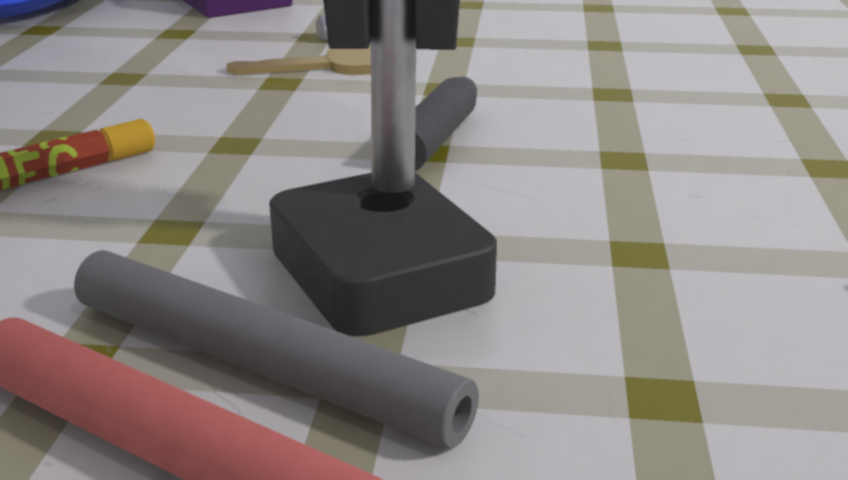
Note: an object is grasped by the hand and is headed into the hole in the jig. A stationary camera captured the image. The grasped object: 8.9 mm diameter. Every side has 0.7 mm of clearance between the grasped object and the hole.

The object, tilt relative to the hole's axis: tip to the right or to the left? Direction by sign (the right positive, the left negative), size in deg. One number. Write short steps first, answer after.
Tip at x=392, y=187
30 mm back along its center line: x=393, y=47
If it were straight, that would be at x=389, y=46
The difference has a component of 3.6 px to the right
At about 5.15 px/mm, that's 3.6 / 5.15 = 0.7 mm
Its top leans asin(0.7 / 30) = 1° that way, so its tip points to the left
Final answer: -1
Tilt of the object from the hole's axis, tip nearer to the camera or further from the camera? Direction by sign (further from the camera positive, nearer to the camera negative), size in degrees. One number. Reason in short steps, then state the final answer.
If it were straight, the object would be seen about 66° from end-on
It's seen about 65° from end-on
Its top leans 66 - 65 = 1° nearer to the camera, so its tip points further from the camera
Final answer: 1
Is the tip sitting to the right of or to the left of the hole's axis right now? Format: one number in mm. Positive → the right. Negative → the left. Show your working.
Tip at x=392, y=187, hole at x=384, y=198
Gap along the axis ≈ 0.2 mm
Pushed straight in, it lands at x=392, y=188
Its miss has a component of 8.9 px to the right
Scale that way ≈ 4.85 px/mm
Offset = 8.9 / 4.85 = 1.8 mm
Final answer: 1.8
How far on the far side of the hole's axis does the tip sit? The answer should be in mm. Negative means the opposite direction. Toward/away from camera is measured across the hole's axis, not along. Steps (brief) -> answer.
Tip at x=392, y=187, hole at x=384, y=198
Gap along the axis ≈ 0.2 mm
Pushed straight in, it lands at x=392, y=188
Its miss has a component of 9.9 px further from the camera
Scale that way ≈ 2.04 px/mm
Offset = 9.9 / 2.04 = 4.9 mm
Final answer: 4.9
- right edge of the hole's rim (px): x=409, y=198
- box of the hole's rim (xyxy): [358, 188, 409, 209]
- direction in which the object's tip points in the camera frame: [-0.02, 0.88, 0.47]
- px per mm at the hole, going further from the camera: 2.1
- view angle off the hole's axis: 65°
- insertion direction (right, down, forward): [0.00, 0.89, 0.46]
